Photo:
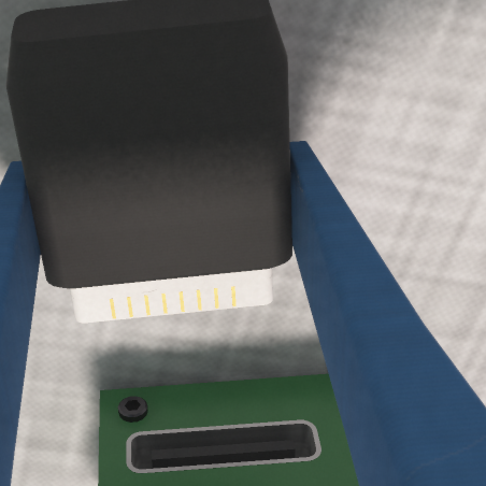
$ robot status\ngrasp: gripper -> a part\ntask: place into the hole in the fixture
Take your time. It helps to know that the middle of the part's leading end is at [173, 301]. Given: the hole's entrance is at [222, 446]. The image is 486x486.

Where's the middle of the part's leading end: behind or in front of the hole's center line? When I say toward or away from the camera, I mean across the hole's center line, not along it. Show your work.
Tip at [173, 301], hole at [222, 446]
Gap along the axis ≈ 27.0 mm
Pushed straight in, it lands at [182, 434]
Its miss has a component of 13.5 px away from the viewer
Scale that way ≈ 4.78 px/mm
Offset = 13.5 / 4.78 = 2.8 mm
Answer: behind
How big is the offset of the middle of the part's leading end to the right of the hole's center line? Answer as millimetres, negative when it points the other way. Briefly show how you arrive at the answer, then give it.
Tip at [173, 301], hole at [222, 446]
Gap along the axis ≈ 27.0 mm
Pushed straight in, it lands at [182, 434]
Its miss has a component of 39.4 px to the left
Scale that way ≈ 6.41 px/mm
Offset = 39.4 / 6.41 = 6.1 mm
Answer: -6.1
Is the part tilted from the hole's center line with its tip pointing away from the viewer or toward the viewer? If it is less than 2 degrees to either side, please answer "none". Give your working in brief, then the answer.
If it were straight, the part would be seen about 51° from end-on
It's seen about 52° from end-on
Its tail end leans 52 - 51 = 1° away from the viewer, so its tip points toward the viewer
Answer: none
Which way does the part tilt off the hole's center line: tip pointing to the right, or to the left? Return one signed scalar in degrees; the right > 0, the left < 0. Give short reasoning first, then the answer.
Tip at [173, 301]
30 mm back along its center line: [151, 110]
If it were straight, that would be at [160, 111]
The difference has a component of 8.9 px to the left
At about 8.11 px/mm, that's 8.9 / 8.11 = 1.1 mm
Its tail end leans asin(1.1 / 30) = 2° that way, so its tip points to the right
Answer: 2
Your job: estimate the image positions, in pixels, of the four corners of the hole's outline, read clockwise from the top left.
[130, 436], [310, 422], [318, 456], [131, 470]
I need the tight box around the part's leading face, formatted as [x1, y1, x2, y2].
[74, 277, 274, 325]
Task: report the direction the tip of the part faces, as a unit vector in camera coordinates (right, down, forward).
[0.09, 0.81, 0.57]
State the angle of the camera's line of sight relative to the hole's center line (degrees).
43 degrees
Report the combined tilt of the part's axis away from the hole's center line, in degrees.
2 degrees
